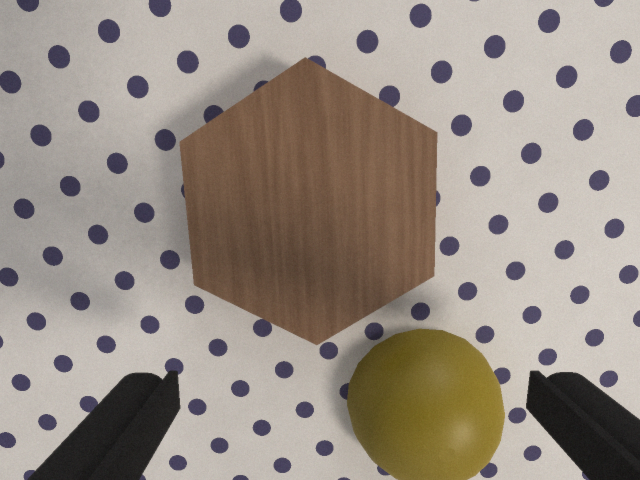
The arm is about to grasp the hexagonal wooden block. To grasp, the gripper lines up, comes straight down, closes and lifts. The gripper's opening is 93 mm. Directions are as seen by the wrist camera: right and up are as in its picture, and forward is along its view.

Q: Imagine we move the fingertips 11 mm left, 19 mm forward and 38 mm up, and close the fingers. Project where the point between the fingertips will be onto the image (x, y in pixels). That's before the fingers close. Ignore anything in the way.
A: (313, 244)

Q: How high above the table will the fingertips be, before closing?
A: 10 mm

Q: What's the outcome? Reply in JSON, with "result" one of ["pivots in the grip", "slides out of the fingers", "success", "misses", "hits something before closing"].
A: {"result": "success"}
